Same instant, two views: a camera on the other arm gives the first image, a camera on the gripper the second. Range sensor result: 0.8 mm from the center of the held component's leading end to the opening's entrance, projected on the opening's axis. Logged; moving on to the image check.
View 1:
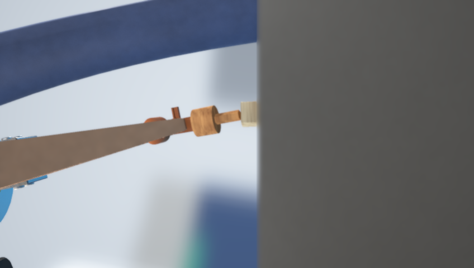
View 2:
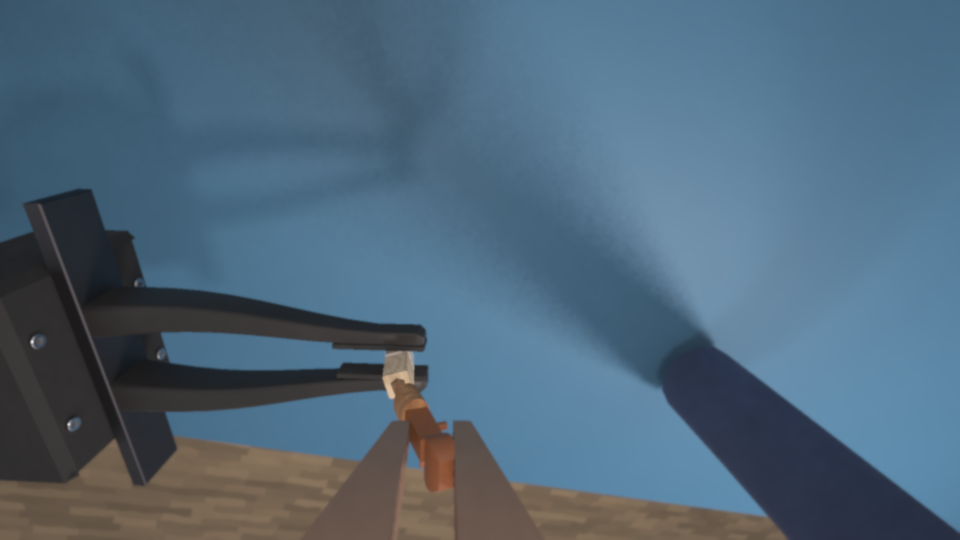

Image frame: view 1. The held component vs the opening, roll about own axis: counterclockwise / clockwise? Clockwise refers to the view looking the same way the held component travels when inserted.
clockwise
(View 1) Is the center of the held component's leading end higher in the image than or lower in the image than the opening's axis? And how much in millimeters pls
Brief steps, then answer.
Tip at [239, 114], opening at [241, 114]
Gap along the axis ≈ 0.8 mm
Pushed straight in, it lands at [241, 114]
Its miss has a component of 0.0 px down in the image
Scale that way ≈ 2.3 px/mm
Offset = 0.0 / 2.3 = 0.0 mm
=> 0.0 mm
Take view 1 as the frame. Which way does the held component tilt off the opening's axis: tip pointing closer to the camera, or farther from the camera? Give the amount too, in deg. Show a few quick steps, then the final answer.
Tip at [239, 114]
20 mm back along its center line: [199, 122]
If it were straight, that would be at [194, 116]
The difference has a component of 2.5 px farther from the camera
At about 0.47 px/mm, that's 2.5 / 0.47 = 5.3 mm
Its tail end leans asin(5.3 / 20) = 15° that way, so its tip points closer to the camera
=> 15° closer
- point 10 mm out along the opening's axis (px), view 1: [218, 115]
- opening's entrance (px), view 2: [398, 384]
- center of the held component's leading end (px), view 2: [398, 386]
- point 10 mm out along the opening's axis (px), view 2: [397, 403]
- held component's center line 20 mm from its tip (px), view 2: [414, 415]
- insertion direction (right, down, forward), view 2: [-0.13, -0.35, 0.93]
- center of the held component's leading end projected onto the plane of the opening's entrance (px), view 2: [398, 384]
